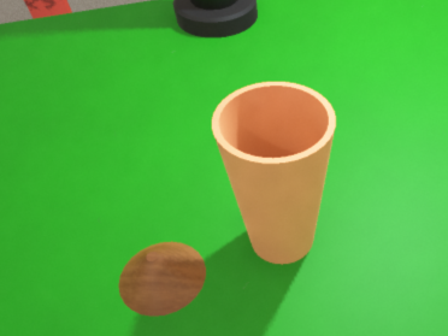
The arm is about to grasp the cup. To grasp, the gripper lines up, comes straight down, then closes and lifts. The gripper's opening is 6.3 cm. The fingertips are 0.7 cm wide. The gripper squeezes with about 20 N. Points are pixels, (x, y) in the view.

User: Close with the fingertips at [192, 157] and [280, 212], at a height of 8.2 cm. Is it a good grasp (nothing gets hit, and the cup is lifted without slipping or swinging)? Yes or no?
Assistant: No
